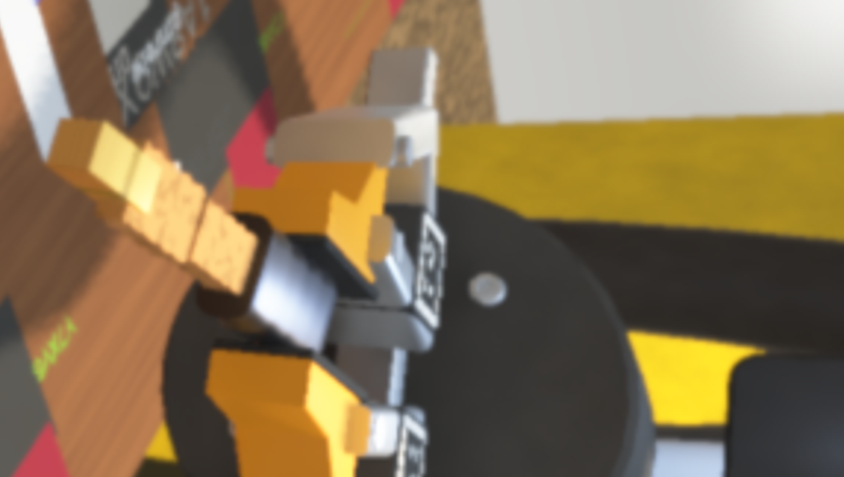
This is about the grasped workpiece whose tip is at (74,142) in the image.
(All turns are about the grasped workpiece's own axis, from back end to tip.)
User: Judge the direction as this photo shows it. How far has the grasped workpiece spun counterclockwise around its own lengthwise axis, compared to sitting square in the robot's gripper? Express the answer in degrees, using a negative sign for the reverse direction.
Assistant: -8
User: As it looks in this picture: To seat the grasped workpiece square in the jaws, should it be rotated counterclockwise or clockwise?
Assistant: counterclockwise
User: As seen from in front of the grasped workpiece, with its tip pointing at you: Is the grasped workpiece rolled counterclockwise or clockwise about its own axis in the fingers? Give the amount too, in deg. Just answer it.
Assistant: clockwise, 8°
